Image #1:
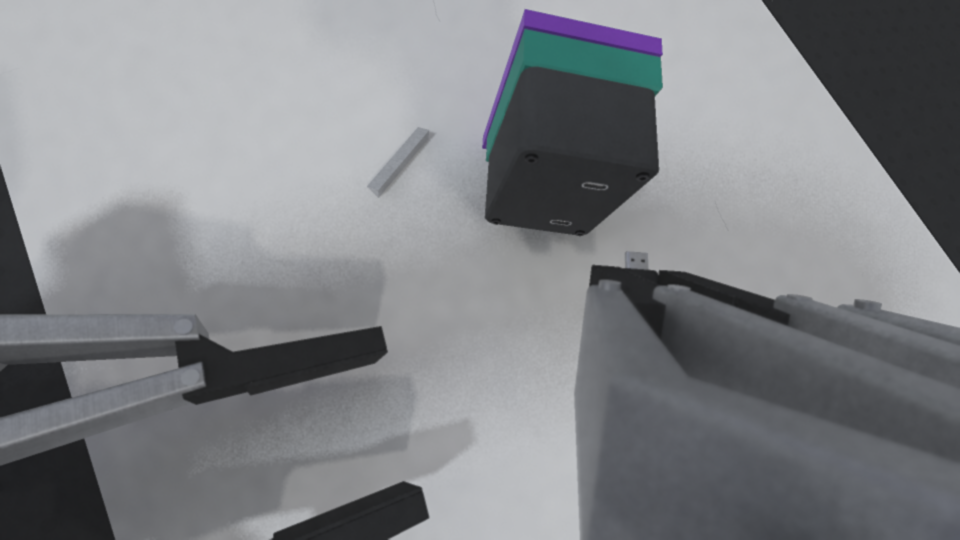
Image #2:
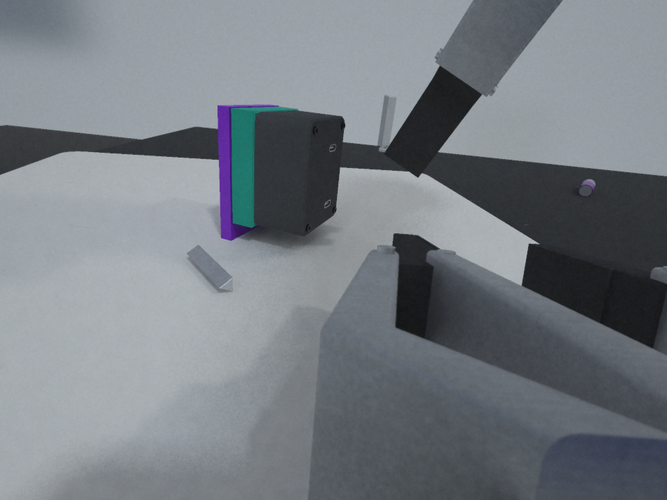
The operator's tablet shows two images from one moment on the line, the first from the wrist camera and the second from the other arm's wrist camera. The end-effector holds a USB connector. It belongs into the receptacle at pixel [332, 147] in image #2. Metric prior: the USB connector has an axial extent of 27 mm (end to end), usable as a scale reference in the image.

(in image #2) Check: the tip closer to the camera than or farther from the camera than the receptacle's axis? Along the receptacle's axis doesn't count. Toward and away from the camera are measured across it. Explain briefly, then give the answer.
Image #2: tip at (380, 148), receptacle at (332, 147)
Image #1: tip at (636, 252), receptacle at (594, 186)
Let g be the gap along the axis, d the offset away from image #2's camera, and s the offset downward in image #2
s ≈ -4.2 mm
In image #2 it looks 28.8 mm out along the axis: 0.93 g + 0.36 d = 28.8
In image #1 it looks 14.0 mm across the axis (right is positive): 0.83 d - 0.56 s = 14.0
Solving: g = 25.5 mm, d = 14.0 mm
Final answer: farther
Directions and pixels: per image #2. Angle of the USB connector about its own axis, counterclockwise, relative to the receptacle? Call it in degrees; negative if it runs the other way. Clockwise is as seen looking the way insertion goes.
+8
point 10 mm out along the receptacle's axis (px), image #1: (595, 210)
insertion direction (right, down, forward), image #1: [0.07, -0.96, 0.28]
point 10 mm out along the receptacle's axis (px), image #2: (348, 150)
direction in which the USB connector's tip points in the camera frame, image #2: [-0.92, -0.23, 0.32]
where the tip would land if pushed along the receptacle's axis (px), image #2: (341, 142)
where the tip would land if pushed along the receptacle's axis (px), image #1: (633, 189)
